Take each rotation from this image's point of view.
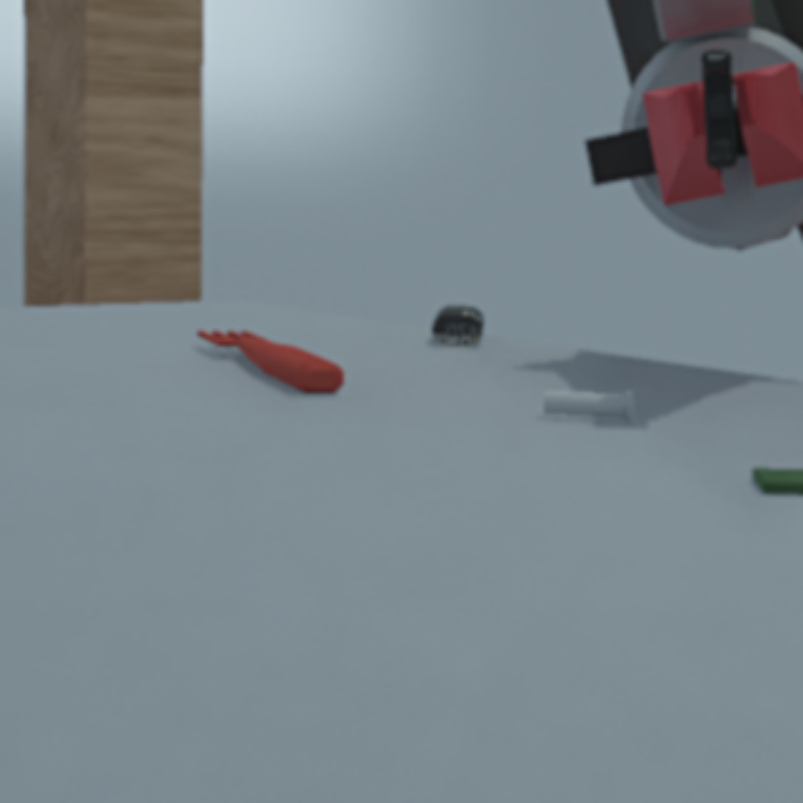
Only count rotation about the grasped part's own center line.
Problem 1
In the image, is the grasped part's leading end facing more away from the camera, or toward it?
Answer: Toward
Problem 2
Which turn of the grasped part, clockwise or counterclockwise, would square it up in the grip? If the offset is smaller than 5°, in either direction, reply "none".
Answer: Counterclockwise
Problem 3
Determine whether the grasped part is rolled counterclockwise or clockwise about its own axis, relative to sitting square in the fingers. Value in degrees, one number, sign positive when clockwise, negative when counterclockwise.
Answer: +8
